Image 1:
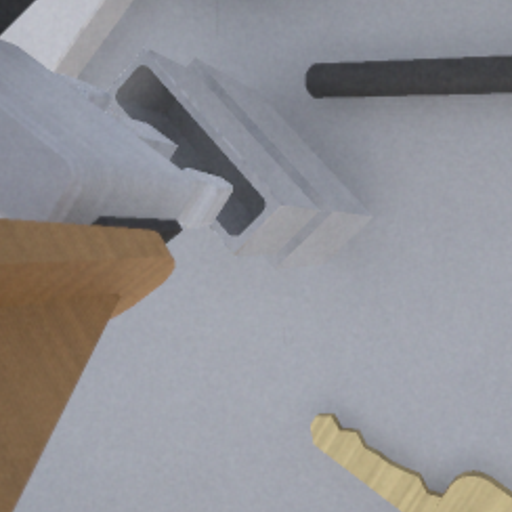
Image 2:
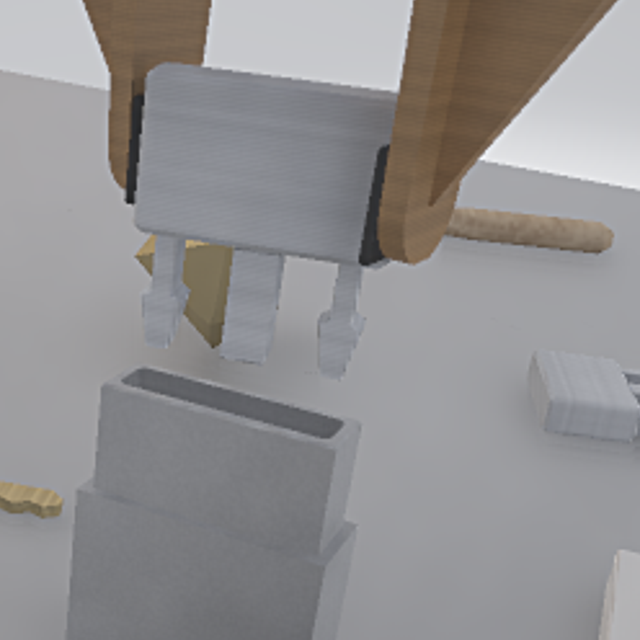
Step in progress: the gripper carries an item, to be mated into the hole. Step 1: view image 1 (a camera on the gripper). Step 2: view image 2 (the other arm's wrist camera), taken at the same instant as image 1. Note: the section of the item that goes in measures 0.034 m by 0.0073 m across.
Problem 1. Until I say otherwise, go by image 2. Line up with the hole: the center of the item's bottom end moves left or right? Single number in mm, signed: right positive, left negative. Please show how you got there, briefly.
Leading end at [245, 355], hole at [230, 401]
Gap along the axis ≈ 6.8 mm
Pushed straight in, it lands at [240, 396]
Its miss has a component of 8.6 px right
Scale that way ≈ 6.44 px/mm
Offset = 8.6 / 6.44 = 1.3 mm
Answer: -1.3

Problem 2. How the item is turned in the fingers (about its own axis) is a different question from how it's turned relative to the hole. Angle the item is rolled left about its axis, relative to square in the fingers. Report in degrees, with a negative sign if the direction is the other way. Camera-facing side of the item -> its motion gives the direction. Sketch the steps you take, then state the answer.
Across its leading end, its midline runs from [149, 338] to [344, 372]
Square in the fingers, that would run from [163, 329] to [334, 383]
So it's rolled about 20° right
Answer: -20

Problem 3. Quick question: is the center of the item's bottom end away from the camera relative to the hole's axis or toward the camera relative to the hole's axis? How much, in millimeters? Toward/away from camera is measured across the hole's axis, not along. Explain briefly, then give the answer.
Image 2: leading end at [245, 355], hole at [230, 401]
Image 1: leading end at [153, 154], hole at [187, 148]
Let g be the gap along the axis, d the offset away from image 2's camera, and s the offset to the right in image 2
s ≈ 1.3 mm
In image 2 it looks 7.3 mm out along the axis: 0.92 g + 0.38 d = 7.3
In image 1 it looks 2.4 mm across the axis (down is positive): 0.98 d - 0.2 s = 2.4
Solving: g = 6.8 mm, d = 2.7 mm
Answer: 2.7 mm away

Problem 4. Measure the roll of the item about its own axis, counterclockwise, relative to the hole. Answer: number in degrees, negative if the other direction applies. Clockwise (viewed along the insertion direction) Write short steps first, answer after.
Across its leading end, its midline runs from [149, 338] to [344, 372]
Matched to the hole, that would run from [156, 332] to [339, 379]
So it's rolled about 12° counterclockwise
Answer: 12

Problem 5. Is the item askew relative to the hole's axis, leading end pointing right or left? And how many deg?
0°
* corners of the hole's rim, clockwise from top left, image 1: [143, 60], [269, 204], [234, 240], [112, 96]
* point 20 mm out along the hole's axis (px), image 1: [117, 129]
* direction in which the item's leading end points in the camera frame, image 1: [0.32, 0.03, 0.95]
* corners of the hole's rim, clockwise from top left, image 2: [117, 382], [141, 366], [347, 421], [329, 440]
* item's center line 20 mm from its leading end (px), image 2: [263, 226]
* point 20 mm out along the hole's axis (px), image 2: [247, 276]
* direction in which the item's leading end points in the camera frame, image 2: [-0.09, 0.88, 0.47]
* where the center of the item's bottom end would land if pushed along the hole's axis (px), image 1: [174, 159]
